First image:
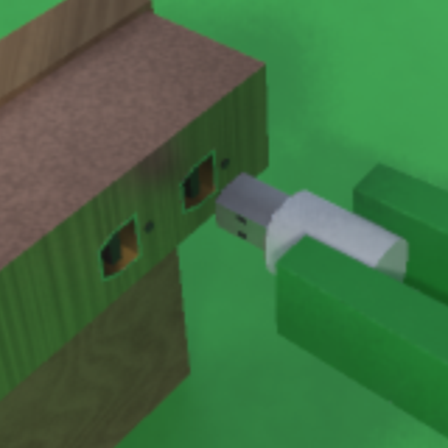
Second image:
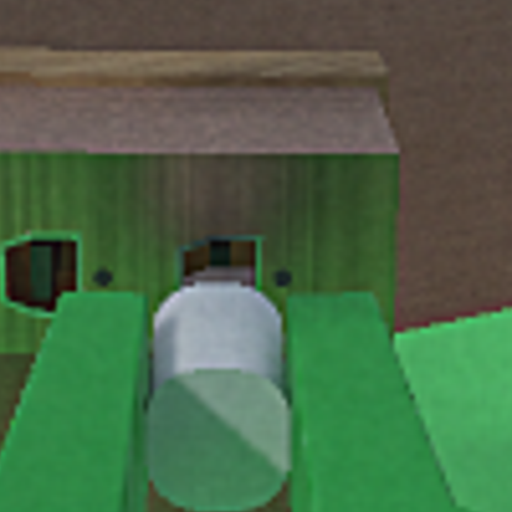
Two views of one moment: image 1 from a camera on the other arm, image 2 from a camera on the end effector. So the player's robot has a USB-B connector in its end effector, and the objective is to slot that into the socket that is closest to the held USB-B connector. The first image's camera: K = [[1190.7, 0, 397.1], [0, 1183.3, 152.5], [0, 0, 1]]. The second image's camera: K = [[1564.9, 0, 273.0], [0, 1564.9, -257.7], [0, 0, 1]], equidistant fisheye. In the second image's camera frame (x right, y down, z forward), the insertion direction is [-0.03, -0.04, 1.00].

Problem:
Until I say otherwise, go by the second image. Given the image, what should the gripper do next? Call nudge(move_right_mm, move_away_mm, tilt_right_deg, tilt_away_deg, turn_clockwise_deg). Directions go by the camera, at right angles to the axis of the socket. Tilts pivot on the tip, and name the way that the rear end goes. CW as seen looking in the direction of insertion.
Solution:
nudge(0.2, -0.1, 0, 0, 0)

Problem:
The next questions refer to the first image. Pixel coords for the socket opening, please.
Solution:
[198, 184]

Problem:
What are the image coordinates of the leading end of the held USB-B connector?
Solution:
[228, 201]

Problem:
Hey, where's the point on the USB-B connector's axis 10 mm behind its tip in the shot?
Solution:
[276, 225]

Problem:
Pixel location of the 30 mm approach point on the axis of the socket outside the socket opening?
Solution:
[344, 258]

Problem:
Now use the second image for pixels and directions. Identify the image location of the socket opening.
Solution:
[219, 277]

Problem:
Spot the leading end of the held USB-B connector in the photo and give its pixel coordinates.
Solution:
[217, 302]

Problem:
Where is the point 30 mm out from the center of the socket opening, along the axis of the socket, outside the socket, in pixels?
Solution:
[219, 399]

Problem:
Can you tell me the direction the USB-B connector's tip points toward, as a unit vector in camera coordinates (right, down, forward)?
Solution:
[-0.03, -0.04, 1.00]

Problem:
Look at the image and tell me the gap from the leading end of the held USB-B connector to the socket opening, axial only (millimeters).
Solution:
6.6 mm

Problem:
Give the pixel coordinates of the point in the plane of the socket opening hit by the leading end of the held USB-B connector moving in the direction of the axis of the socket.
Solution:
[217, 278]

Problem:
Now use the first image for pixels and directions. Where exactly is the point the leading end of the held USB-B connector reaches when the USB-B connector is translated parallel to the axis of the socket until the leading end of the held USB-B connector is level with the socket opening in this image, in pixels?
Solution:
[198, 185]

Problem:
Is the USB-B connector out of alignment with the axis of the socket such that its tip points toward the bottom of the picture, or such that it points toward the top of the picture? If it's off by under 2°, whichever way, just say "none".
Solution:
none
